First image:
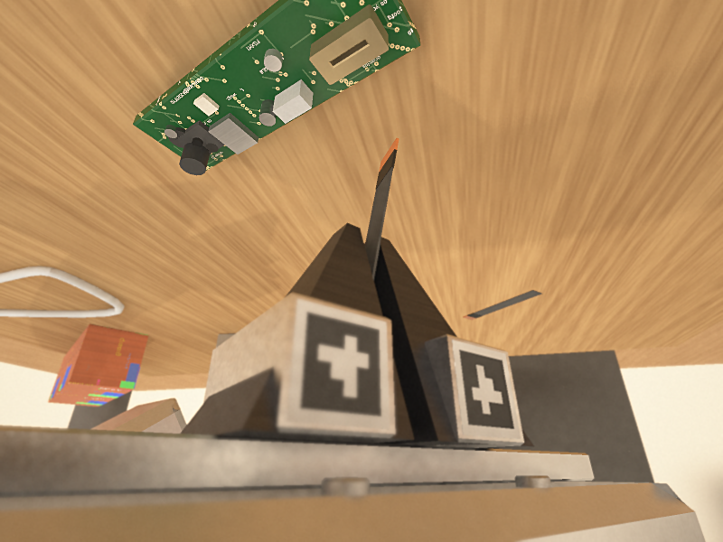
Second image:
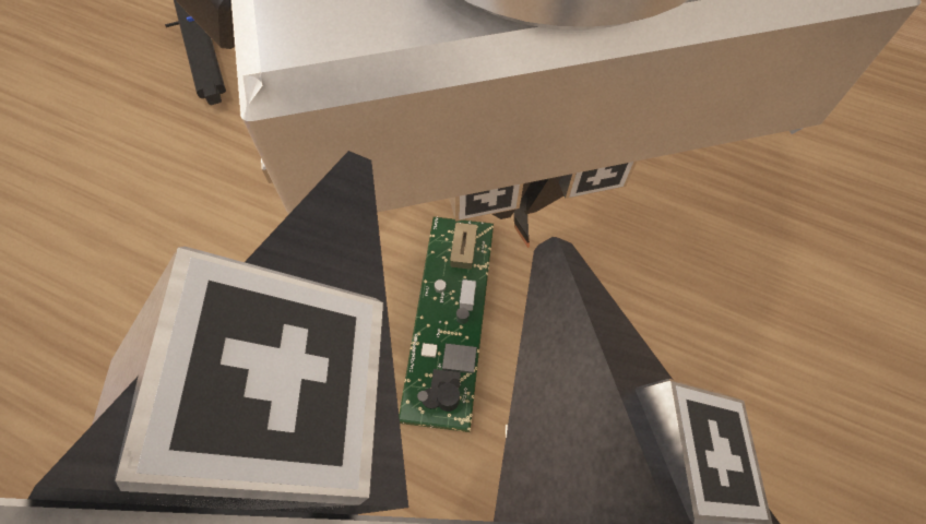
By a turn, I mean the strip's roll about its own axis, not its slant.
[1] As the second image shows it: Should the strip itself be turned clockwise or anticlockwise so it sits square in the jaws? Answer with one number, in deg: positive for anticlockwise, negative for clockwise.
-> -15
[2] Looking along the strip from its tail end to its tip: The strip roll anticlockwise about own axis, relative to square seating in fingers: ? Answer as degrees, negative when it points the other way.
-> 15
